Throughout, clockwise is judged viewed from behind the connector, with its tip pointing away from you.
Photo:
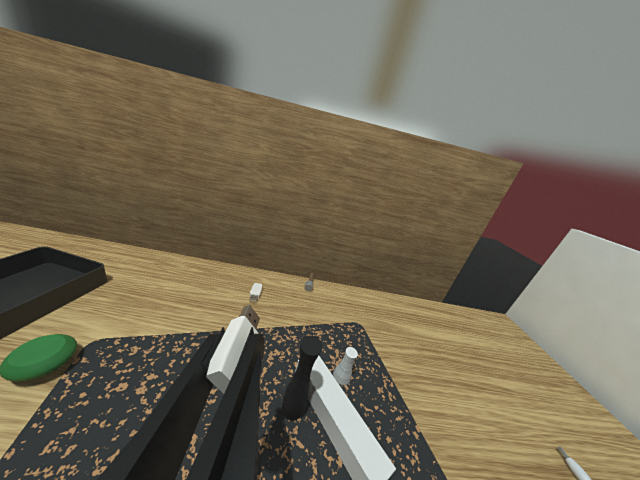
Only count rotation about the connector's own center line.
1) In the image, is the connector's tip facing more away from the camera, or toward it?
Away
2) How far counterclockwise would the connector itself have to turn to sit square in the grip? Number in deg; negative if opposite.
-26
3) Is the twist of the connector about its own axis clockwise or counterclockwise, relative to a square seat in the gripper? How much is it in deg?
26° counterclockwise
